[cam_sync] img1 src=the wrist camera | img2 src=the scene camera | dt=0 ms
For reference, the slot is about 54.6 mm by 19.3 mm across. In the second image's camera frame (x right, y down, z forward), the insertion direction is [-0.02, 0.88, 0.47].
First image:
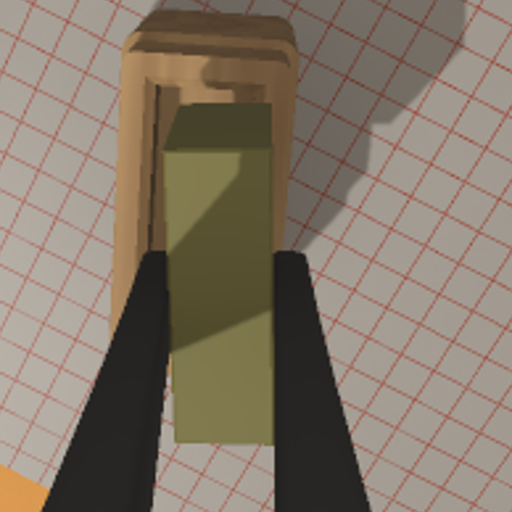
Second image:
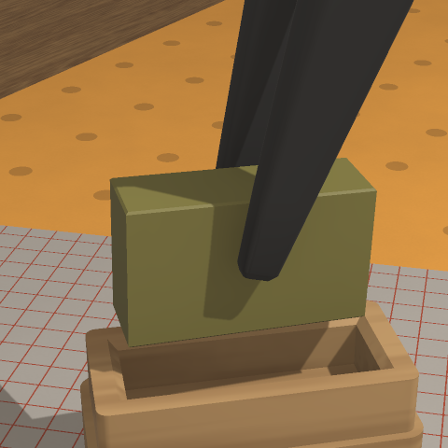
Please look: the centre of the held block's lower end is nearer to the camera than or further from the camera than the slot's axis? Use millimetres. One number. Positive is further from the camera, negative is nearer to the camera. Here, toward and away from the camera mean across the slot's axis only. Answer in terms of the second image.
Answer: 6

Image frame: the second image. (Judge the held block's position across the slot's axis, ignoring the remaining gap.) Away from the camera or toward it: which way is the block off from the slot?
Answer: away

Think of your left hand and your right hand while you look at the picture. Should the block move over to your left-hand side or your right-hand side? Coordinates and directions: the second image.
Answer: It should move over to the right-hand side.

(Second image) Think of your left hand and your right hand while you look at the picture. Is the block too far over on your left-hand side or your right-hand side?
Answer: It's too far over on the left-hand side.

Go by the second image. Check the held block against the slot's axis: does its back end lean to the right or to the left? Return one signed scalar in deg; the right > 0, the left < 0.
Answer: 2

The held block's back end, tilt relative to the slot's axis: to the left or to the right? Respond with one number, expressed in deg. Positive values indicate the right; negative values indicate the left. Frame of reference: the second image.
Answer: 2

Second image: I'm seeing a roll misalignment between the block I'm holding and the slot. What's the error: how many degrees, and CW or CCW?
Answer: 5° CCW

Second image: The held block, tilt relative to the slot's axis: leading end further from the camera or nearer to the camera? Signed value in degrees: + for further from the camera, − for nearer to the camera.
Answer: 0

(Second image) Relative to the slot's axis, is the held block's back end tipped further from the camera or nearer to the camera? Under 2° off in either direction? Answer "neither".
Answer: neither
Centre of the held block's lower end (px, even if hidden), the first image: (228, 234)
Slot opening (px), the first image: (195, 223)
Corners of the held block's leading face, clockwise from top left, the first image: (182, 105), (269, 104), (271, 355), (190, 353)
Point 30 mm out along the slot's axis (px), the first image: (183, 281)
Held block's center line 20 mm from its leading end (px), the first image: (223, 276)
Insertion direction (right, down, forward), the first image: [0.11, -0.24, 0.96]
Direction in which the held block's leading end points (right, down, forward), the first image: [0.11, -0.27, 0.96]
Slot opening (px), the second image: (248, 353)
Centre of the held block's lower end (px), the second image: (239, 312)
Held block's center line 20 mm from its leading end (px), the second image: (242, 231)
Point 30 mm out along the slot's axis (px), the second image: (249, 230)
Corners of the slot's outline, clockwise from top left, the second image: (117, 343), (356, 317), (382, 364), (126, 393)
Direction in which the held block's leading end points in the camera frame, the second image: [-0.04, 0.88, 0.47]
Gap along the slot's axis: 6 mm
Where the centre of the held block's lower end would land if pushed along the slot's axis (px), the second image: (239, 337)
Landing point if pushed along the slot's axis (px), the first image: (229, 223)
